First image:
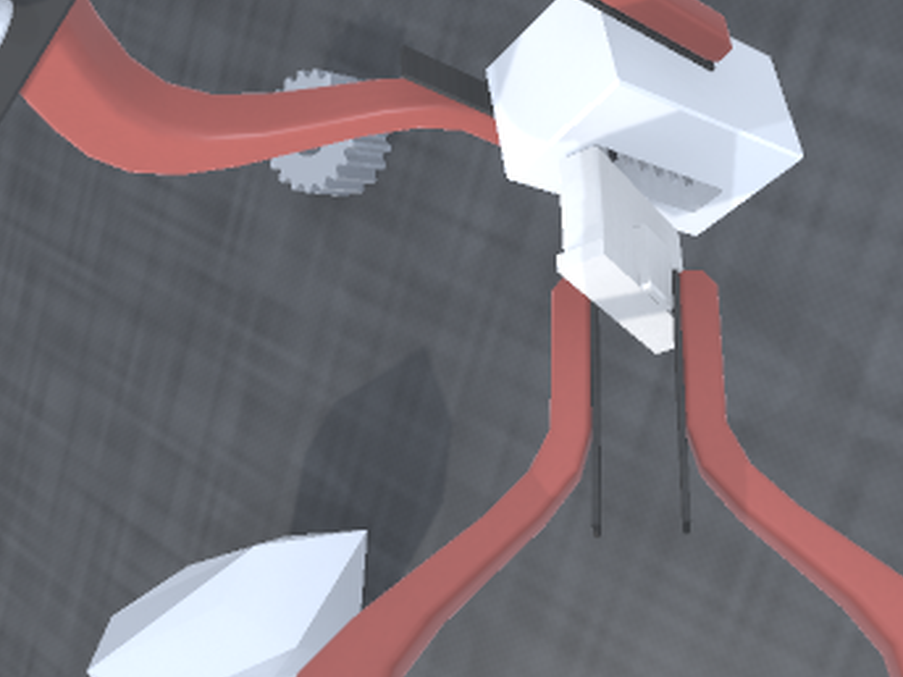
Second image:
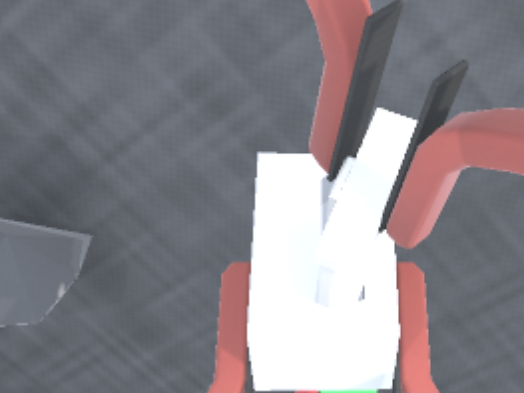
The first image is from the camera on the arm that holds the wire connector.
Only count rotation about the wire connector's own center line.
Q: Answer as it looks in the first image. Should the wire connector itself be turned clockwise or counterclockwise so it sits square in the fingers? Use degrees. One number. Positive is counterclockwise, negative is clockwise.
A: -27
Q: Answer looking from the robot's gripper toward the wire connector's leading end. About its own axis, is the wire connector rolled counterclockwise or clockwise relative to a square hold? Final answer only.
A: Counterclockwise
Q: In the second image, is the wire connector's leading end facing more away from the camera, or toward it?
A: Away
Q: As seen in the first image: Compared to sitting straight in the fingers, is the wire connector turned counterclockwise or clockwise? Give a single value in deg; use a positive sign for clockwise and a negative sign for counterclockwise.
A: -27
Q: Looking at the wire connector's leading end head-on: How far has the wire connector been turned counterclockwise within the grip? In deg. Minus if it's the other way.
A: -27
